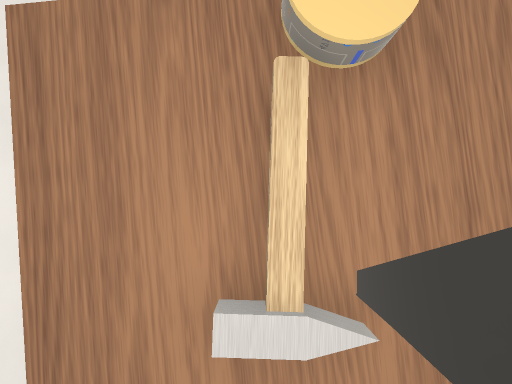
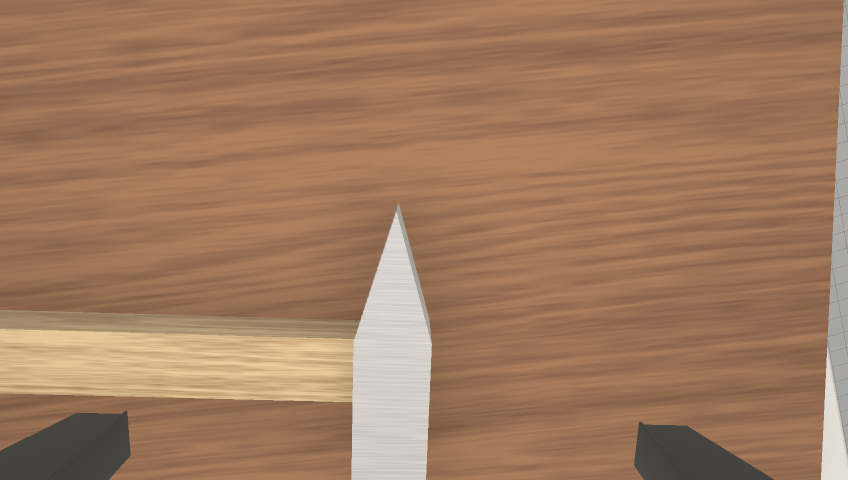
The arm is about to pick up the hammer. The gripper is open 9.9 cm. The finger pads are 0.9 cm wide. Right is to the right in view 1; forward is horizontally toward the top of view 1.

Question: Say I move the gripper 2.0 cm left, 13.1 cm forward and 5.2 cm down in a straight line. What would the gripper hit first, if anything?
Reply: Nothing
